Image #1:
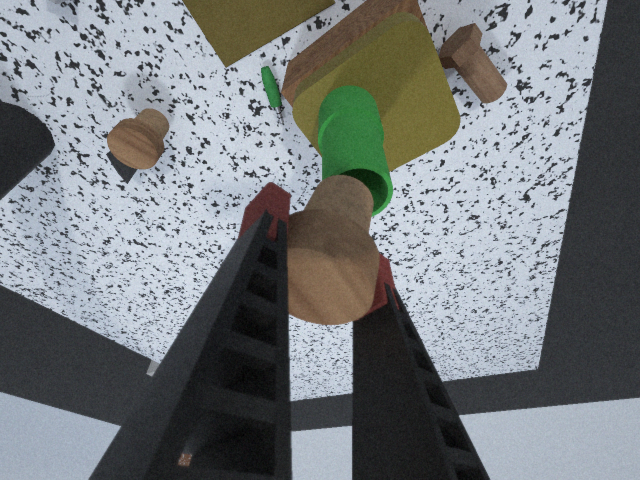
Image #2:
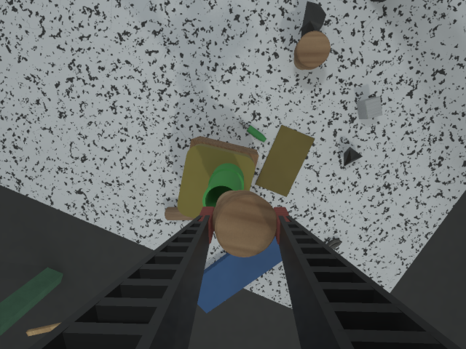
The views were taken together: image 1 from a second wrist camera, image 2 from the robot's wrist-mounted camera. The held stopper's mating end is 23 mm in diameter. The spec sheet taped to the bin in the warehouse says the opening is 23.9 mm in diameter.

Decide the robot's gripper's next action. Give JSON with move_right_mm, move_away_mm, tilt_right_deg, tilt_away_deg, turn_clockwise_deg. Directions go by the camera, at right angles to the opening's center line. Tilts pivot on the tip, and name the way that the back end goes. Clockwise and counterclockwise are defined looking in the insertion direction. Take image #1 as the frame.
{"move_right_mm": 5.5, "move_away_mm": 5.7, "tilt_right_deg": 14, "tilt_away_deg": 6, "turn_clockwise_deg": 0}
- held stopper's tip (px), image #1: (343, 201)
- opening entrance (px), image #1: (357, 194)
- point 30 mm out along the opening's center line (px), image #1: (364, 252)
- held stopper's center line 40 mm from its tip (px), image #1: (312, 287)
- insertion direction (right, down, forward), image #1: [0.01, -0.73, 0.69]
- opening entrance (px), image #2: (221, 201)
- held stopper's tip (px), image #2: (232, 206)
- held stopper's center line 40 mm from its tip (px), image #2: (246, 226)
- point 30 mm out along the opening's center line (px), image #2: (217, 219)
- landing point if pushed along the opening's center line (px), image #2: (232, 201)
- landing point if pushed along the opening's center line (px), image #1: (341, 184)
